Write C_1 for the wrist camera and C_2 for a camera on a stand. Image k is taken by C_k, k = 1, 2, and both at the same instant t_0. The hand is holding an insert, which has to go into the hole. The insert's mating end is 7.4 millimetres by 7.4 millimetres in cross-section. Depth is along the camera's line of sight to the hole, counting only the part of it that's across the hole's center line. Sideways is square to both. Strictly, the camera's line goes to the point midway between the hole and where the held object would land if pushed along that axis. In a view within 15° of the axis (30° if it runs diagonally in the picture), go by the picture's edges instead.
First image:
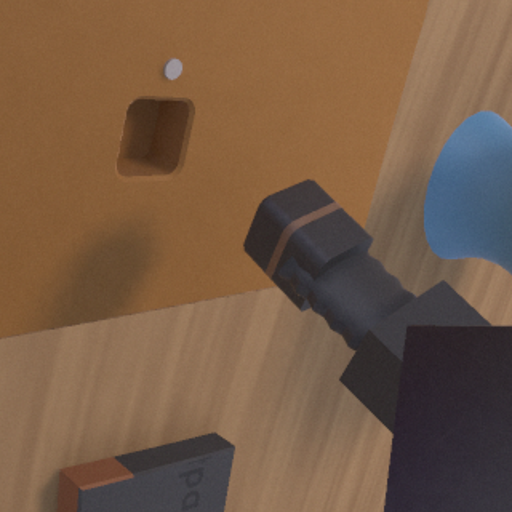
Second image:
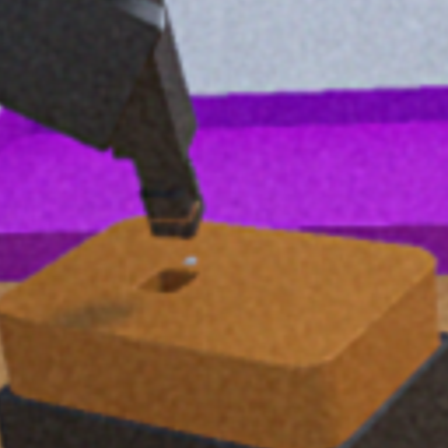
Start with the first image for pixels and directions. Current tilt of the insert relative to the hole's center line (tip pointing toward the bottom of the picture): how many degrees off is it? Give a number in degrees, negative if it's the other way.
-15.5
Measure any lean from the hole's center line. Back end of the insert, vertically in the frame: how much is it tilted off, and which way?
15.5°, down
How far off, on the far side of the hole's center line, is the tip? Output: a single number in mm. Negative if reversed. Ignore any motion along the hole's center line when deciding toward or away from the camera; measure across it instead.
7.4
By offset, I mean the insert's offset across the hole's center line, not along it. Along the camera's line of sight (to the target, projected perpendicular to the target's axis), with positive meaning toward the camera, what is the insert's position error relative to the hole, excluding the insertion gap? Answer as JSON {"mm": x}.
{"mm": -7.4}
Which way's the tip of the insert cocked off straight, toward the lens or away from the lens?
Toward
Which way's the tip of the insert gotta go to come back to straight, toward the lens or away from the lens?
Away
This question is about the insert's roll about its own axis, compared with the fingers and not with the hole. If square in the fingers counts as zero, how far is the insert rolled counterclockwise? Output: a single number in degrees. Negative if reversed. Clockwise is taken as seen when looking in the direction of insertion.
-19.9
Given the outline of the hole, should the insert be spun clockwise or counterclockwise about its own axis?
clockwise
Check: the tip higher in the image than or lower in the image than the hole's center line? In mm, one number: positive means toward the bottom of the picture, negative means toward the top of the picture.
0.3
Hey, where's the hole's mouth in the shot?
x=155, y=139
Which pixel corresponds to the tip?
x=277, y=213
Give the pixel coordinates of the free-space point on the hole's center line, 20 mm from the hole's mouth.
x=295, y=219
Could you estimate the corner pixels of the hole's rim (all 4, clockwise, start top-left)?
x=132, y=99, x=194, y=102, x=178, y=176, x=116, y=178
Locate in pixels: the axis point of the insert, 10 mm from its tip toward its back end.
x=348, y=286
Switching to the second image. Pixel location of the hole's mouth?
x=166, y=280
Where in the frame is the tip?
x=179, y=222
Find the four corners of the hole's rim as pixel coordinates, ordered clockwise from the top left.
x=133, y=286, x=160, y=267, x=199, y=273, x=172, y=293
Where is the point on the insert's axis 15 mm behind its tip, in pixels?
x=157, y=146
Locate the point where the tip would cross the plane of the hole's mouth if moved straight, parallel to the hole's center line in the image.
x=189, y=293
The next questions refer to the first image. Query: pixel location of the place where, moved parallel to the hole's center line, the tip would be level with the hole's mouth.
x=200, y=169
